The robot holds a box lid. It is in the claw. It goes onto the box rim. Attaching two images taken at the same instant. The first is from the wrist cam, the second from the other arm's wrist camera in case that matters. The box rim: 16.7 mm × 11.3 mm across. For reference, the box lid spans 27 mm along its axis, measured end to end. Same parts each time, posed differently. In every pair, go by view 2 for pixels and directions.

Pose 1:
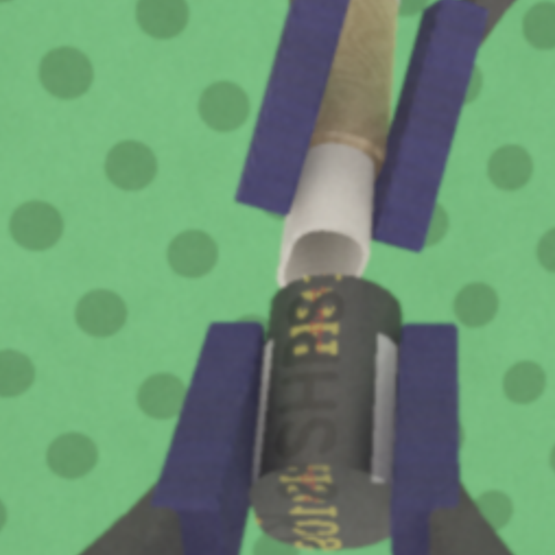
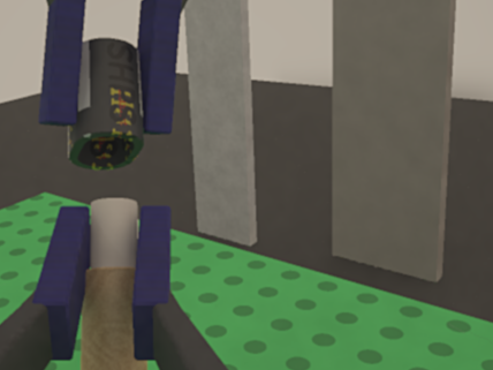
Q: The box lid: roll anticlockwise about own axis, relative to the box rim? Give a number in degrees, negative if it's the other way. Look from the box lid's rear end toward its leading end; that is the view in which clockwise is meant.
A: 18
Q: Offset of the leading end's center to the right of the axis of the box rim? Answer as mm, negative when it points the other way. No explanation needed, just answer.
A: -2.3
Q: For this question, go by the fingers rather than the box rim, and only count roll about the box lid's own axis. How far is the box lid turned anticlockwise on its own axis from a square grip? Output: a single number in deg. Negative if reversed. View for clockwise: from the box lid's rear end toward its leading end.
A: 0
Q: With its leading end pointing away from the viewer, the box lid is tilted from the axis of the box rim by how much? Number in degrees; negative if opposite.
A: -5
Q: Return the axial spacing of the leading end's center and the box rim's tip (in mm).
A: 13.0

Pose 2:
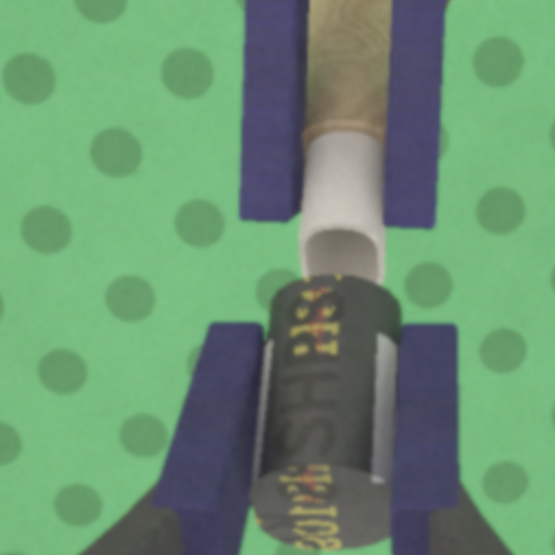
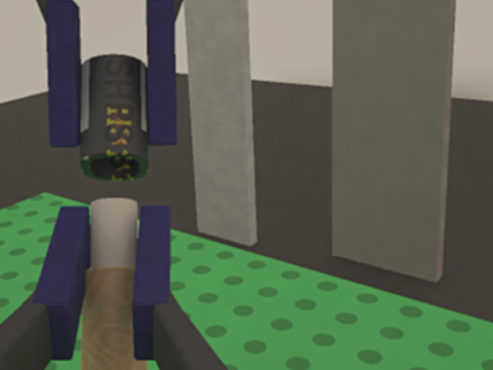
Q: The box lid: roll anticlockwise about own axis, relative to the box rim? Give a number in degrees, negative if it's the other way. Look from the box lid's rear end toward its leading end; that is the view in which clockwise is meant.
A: 0
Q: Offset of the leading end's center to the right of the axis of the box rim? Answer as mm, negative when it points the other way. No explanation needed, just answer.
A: 0.0
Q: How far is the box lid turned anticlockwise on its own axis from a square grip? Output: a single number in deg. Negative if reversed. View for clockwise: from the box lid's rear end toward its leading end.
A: 0
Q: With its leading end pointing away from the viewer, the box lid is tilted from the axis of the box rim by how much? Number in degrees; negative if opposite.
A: 0
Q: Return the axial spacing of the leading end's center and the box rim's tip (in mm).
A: 10.1

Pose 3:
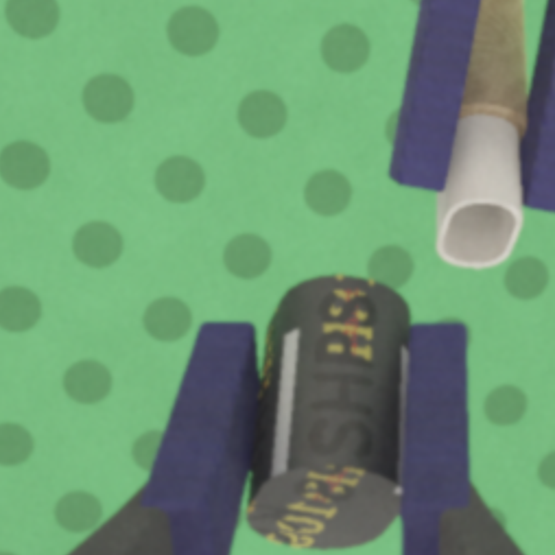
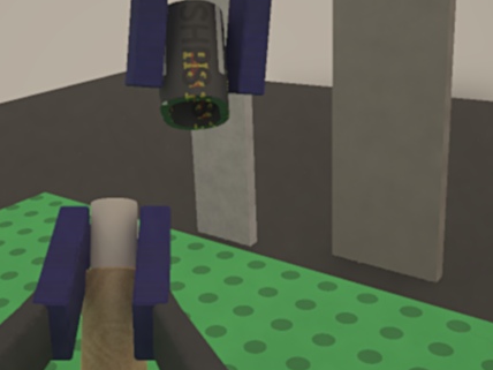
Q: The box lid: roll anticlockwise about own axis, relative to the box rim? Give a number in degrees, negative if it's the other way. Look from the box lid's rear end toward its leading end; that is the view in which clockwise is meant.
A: -10
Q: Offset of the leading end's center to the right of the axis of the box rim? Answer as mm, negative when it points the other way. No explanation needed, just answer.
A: 20.7
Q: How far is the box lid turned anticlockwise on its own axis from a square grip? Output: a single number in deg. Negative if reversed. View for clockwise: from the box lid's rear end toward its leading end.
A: -21
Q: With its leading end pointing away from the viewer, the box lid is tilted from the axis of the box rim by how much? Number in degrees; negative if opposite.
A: 0
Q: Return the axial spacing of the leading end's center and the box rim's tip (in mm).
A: 22.3

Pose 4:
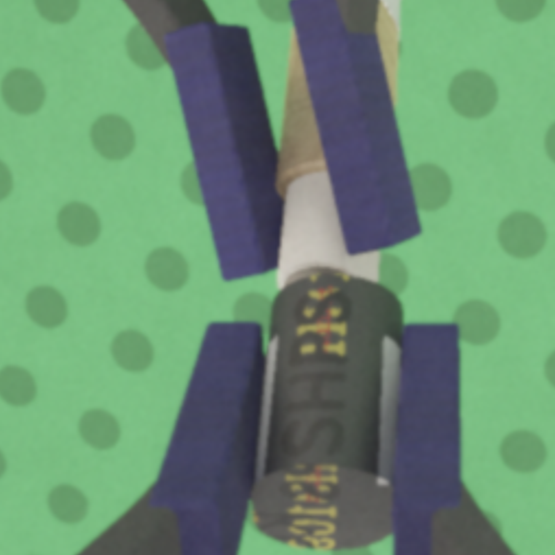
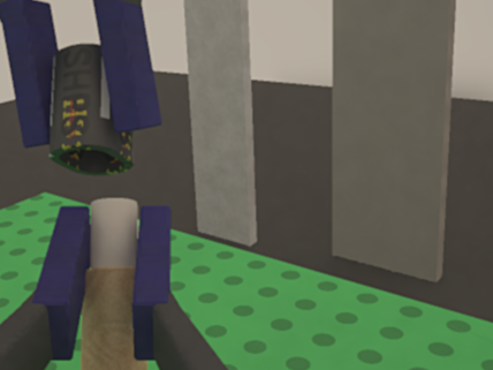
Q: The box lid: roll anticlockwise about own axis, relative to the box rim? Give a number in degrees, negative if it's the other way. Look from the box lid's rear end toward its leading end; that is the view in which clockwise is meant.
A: -27
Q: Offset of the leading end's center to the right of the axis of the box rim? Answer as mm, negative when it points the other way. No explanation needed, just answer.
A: -5.6
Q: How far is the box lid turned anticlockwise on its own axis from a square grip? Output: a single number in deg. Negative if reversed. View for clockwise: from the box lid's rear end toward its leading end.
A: -5
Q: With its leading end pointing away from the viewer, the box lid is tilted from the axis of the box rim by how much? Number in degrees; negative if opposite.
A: -1
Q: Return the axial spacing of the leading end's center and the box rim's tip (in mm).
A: 9.9

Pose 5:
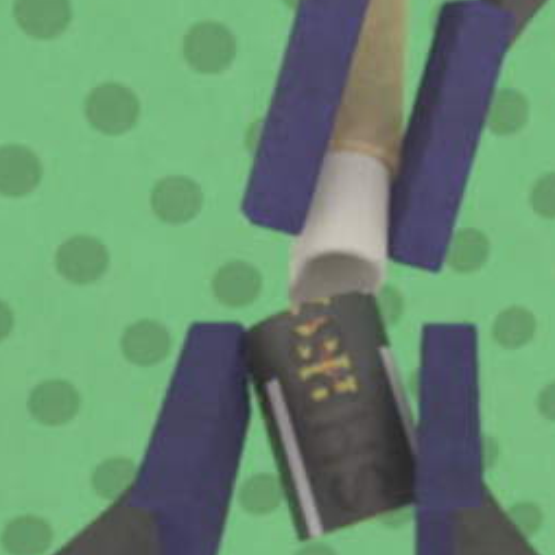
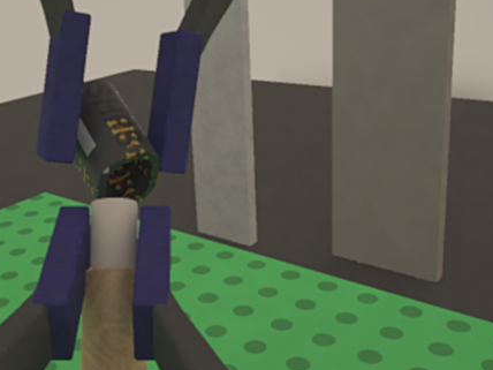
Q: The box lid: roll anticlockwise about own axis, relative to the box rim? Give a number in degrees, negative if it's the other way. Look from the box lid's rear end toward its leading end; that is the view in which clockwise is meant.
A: 10
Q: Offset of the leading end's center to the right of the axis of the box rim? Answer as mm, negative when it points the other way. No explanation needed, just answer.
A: 3.6
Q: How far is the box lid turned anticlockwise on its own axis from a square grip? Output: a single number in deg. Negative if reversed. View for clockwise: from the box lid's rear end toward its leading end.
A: -14
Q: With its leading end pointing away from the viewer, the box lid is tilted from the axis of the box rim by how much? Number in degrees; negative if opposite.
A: -19
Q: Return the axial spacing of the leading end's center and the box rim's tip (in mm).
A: 6.2
